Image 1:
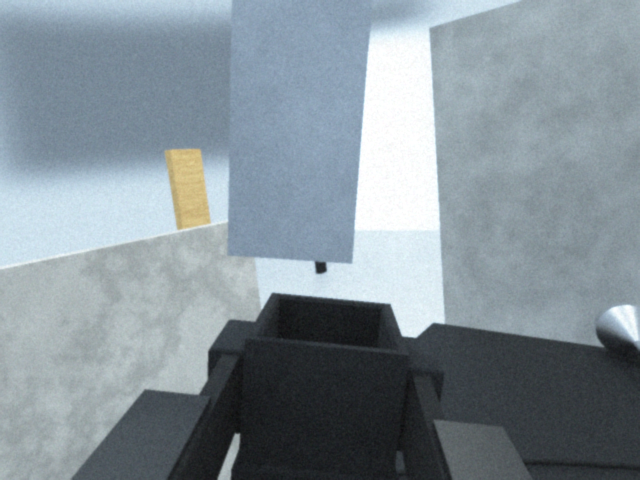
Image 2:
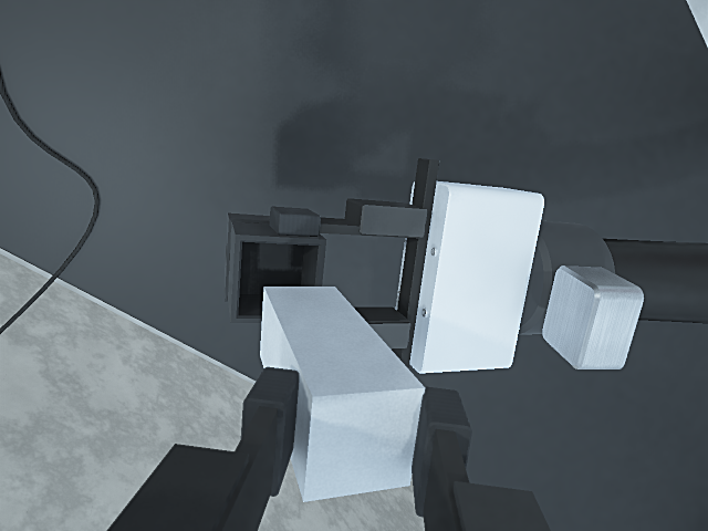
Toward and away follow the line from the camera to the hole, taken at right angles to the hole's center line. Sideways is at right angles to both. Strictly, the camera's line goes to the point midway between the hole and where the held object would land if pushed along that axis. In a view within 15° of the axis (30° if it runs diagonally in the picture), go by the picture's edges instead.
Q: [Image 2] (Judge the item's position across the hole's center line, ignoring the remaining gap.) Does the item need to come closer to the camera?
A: Yes.
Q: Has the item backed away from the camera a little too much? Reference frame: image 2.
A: Yes
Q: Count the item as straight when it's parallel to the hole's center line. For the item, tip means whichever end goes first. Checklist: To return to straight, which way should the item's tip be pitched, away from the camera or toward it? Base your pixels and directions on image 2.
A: The tip should be pitched 2.0° away from the camera.
